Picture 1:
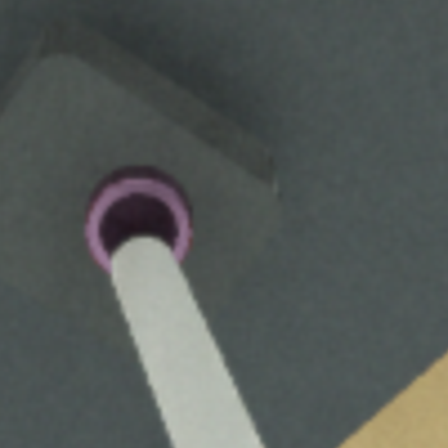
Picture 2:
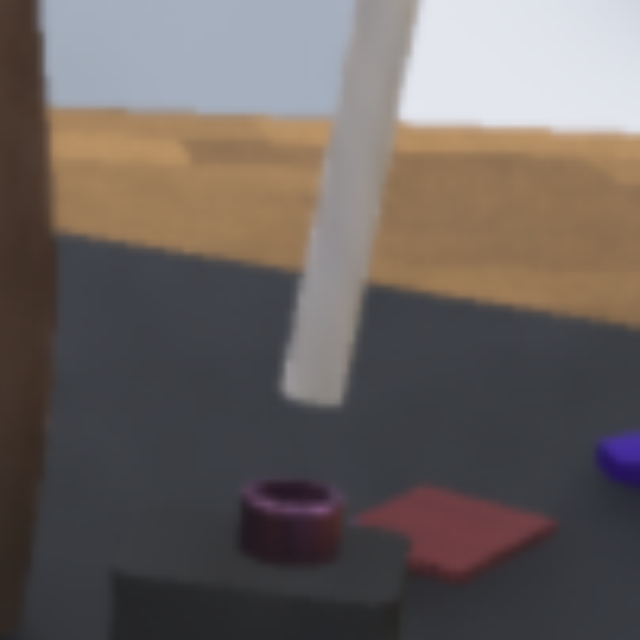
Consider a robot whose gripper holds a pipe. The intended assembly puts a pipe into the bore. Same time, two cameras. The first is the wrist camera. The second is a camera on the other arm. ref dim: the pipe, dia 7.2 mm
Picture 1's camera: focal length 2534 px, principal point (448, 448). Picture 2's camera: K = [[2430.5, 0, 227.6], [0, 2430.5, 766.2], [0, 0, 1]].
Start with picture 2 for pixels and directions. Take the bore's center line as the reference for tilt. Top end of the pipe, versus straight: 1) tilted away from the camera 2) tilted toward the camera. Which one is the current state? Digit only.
1

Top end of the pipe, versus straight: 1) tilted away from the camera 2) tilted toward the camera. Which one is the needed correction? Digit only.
2

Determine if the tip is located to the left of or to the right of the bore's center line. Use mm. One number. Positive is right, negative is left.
1

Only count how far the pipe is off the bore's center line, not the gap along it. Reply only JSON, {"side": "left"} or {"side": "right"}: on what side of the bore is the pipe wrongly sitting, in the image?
{"side": "right"}

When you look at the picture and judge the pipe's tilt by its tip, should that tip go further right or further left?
The tip should go further right.

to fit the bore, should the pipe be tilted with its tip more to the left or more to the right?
right

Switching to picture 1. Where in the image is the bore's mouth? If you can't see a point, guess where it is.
(138, 231)

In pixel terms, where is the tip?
(143, 269)

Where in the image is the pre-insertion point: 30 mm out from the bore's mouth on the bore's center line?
(136, 301)

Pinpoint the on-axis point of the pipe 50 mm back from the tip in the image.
(202, 409)

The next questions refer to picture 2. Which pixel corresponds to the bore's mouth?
(293, 492)

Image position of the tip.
(311, 395)

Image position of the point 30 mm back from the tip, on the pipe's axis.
(361, 137)

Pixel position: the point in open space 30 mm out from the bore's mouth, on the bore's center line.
(315, 242)

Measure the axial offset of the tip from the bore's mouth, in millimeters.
12 mm

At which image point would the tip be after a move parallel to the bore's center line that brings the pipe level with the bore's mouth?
(302, 495)

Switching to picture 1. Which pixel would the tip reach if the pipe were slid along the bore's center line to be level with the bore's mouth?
(144, 241)
